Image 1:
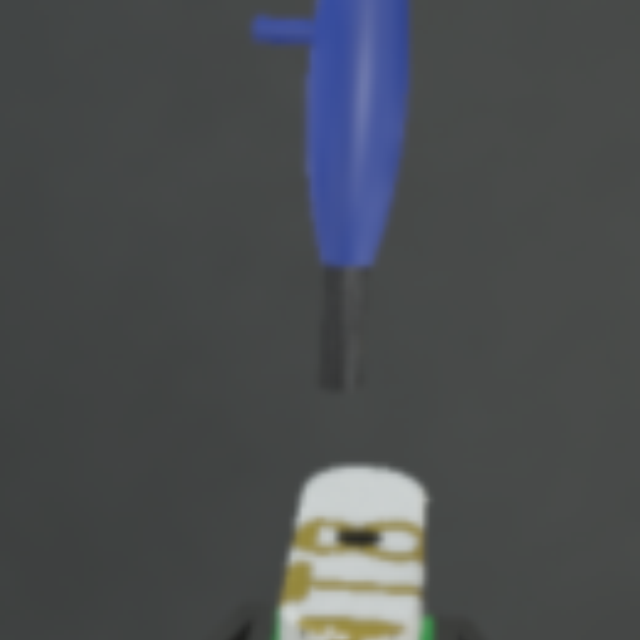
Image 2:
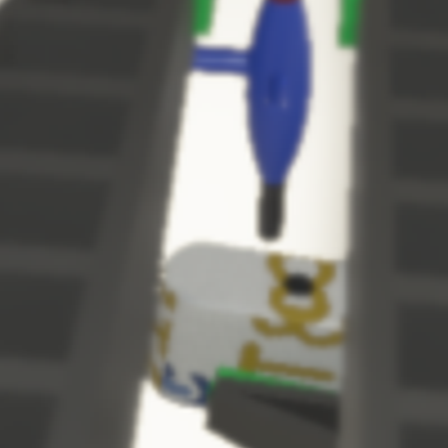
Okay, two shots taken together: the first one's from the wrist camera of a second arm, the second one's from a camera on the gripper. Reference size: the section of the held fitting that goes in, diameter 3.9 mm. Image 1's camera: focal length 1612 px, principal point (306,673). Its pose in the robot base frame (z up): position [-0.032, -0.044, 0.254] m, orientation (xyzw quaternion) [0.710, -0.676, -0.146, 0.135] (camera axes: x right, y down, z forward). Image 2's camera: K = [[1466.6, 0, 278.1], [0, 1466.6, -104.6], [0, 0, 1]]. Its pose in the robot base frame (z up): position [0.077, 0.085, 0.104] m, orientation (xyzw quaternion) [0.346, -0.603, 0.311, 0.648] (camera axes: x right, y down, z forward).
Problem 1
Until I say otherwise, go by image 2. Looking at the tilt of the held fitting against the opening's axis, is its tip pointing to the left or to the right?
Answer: Right
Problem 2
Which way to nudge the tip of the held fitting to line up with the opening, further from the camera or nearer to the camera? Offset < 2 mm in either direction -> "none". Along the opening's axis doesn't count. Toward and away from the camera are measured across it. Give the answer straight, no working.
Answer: Further
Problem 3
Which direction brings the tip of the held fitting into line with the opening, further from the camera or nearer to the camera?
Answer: Further
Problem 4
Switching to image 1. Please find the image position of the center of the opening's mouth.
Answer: (358,537)
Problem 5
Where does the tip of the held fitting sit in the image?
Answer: (338,387)
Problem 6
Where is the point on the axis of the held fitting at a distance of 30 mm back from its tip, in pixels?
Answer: (361,25)
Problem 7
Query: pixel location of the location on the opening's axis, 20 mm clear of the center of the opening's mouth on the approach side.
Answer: (372,317)
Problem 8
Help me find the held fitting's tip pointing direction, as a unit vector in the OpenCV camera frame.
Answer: [-0.06, 0.93, 0.36]
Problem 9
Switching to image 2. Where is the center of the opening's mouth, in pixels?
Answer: (298,285)
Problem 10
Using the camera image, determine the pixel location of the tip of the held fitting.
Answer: (269,232)
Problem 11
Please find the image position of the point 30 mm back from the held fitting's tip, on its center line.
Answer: (280,52)
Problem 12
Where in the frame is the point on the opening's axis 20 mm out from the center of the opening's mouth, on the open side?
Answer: (326,180)
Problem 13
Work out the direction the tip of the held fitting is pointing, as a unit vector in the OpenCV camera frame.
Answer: [-0.04, 0.83, 0.56]
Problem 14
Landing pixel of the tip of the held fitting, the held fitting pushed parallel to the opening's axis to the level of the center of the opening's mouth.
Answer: (255,294)
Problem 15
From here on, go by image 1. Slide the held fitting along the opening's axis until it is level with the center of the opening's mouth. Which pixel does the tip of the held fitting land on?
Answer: (332,511)
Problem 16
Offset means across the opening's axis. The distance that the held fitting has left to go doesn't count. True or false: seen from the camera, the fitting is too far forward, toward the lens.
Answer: False
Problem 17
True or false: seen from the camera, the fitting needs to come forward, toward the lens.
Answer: True
